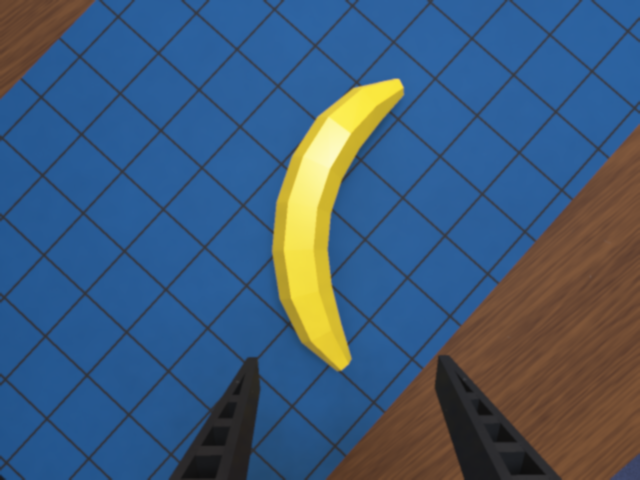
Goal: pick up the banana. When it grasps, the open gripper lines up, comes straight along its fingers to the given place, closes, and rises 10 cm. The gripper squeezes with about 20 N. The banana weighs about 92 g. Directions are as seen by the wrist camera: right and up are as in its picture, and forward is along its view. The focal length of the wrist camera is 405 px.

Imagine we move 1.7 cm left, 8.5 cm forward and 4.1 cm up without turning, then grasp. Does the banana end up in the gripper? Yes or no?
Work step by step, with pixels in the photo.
Open fingertips: [251, 253] and [364, 252]
Their height above the table: 1.5 cm
Way in: clear.
The fingers overlap it by 1.6 cm from their tips.
Width at the pads: 3.2 cm
Once gripped, the pads press on it about 15° from head-on.
Weight: about 92 g
Center of mass: [320, 211]
The pads can hold that.
Answer: Yes
